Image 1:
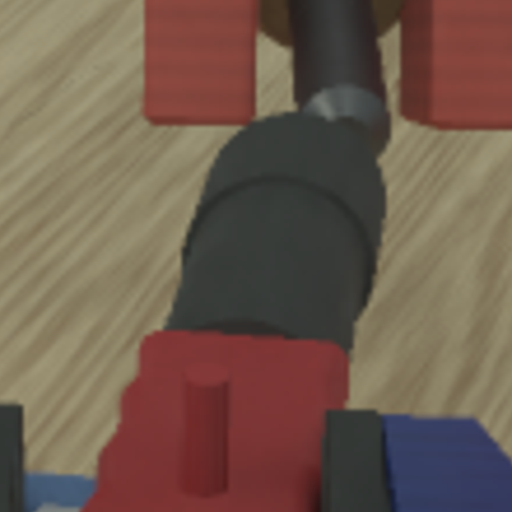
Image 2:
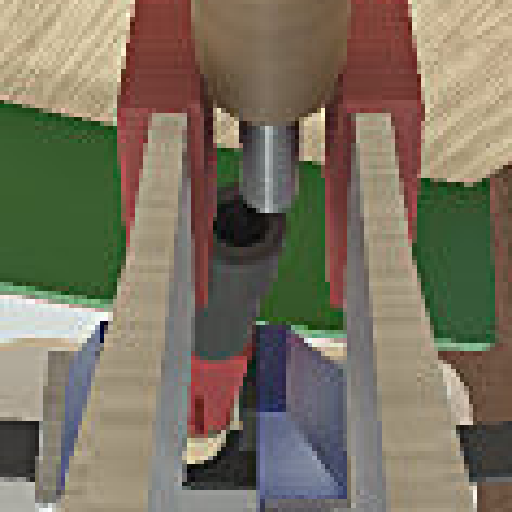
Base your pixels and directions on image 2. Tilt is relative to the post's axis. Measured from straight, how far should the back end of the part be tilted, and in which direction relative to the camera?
6°, away from the camera

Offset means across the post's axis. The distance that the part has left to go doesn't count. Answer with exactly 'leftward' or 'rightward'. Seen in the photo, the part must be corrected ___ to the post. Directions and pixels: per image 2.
rightward

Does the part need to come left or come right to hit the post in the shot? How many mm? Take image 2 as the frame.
Right, 3.3 mm

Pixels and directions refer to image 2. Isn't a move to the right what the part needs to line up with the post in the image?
Yes

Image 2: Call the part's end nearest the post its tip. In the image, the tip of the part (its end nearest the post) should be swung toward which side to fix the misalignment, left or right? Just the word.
left

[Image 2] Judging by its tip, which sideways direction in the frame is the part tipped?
Right

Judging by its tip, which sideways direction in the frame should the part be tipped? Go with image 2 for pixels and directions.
Left
